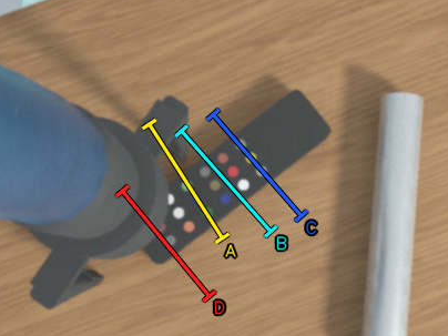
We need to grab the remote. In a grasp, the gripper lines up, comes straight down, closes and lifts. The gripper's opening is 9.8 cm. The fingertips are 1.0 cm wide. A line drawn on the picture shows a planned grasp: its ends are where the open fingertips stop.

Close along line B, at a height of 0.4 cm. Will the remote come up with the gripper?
Yes
